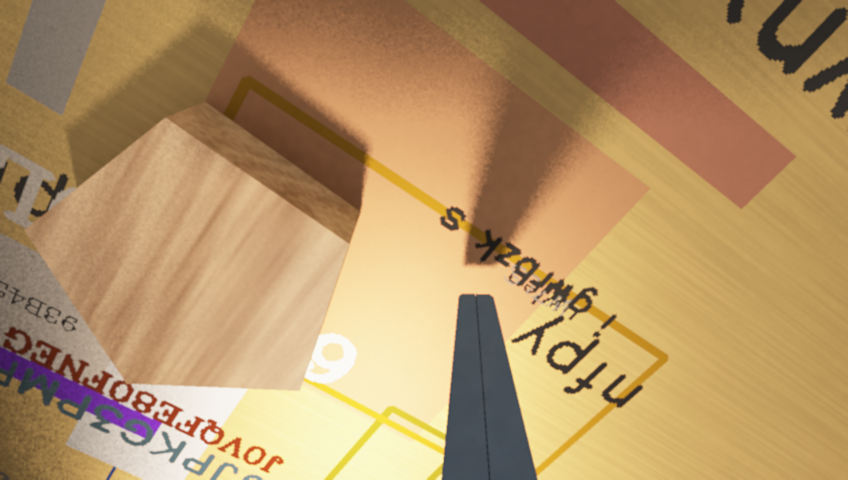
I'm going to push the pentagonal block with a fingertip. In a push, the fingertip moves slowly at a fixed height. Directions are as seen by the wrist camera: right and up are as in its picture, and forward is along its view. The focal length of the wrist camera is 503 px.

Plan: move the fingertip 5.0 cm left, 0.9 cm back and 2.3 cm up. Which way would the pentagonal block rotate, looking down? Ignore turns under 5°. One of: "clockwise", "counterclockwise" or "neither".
counterclockwise
